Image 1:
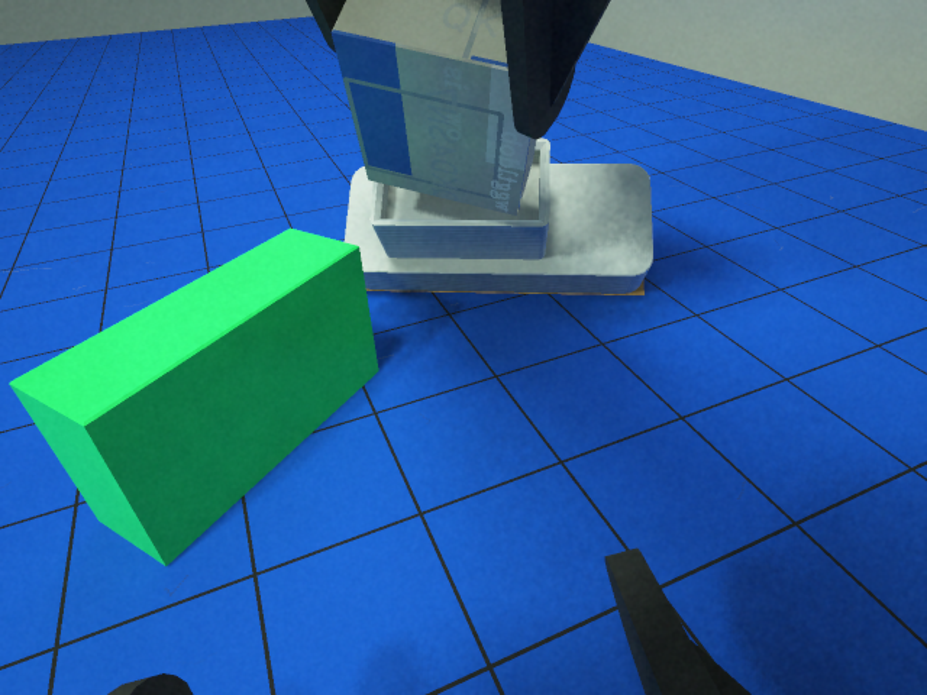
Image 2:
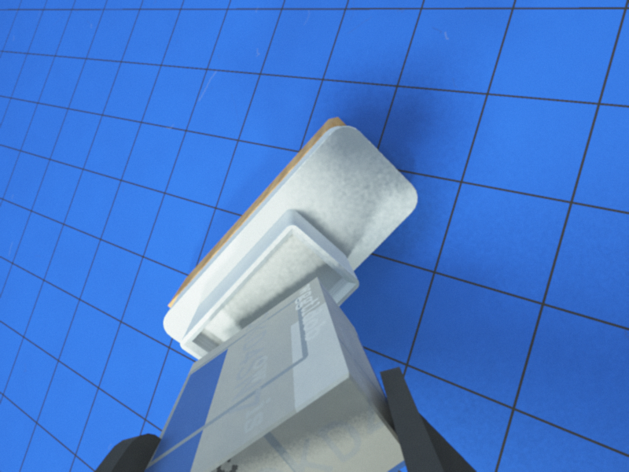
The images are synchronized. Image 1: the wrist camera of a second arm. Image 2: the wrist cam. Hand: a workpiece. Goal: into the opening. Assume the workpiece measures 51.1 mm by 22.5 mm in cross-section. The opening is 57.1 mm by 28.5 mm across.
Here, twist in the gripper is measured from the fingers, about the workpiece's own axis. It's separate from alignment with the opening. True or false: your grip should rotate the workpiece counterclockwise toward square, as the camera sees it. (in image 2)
False

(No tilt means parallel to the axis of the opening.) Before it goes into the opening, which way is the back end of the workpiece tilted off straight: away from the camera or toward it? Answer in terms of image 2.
The back end is tilted 6.2° toward the camera.

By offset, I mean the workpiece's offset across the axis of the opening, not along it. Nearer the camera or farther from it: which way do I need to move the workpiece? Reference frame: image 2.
Nearer the camera.

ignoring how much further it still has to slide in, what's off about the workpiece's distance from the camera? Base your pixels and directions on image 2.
it's too far

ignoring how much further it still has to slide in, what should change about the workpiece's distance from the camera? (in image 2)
make it closer

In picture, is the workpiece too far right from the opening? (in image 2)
Yes

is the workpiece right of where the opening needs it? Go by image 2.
yes

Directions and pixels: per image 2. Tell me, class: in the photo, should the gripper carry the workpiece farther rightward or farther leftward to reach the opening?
It should carry it farther leftward.

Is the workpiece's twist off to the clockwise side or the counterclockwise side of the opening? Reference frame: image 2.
clockwise
